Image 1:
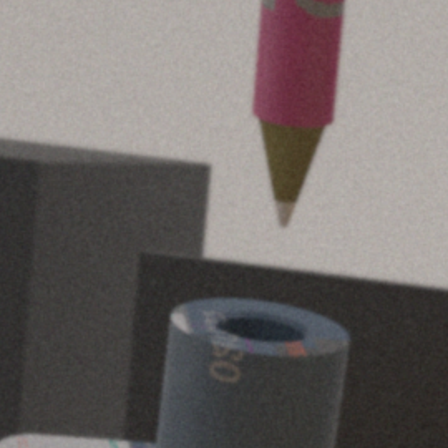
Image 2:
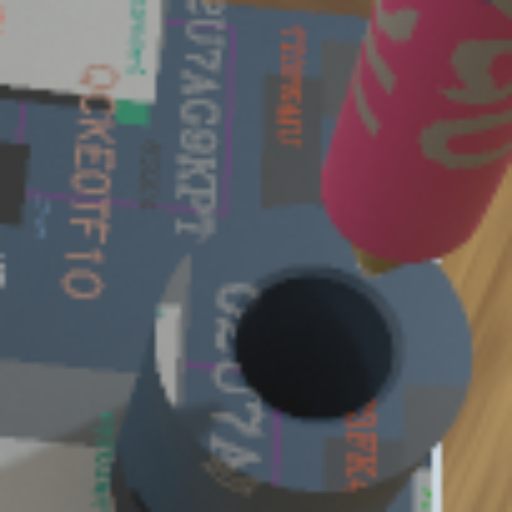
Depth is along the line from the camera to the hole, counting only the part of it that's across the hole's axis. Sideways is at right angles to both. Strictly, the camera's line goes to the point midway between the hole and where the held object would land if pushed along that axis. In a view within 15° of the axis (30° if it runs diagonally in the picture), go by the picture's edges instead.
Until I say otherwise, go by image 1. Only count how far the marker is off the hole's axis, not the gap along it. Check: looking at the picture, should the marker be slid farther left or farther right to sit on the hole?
Farther left
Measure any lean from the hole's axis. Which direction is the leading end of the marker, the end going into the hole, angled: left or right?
right
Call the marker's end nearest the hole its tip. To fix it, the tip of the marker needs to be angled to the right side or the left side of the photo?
It needs to be angled to the left side.
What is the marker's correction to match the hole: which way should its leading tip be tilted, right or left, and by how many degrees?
Left, 2.4 degrees
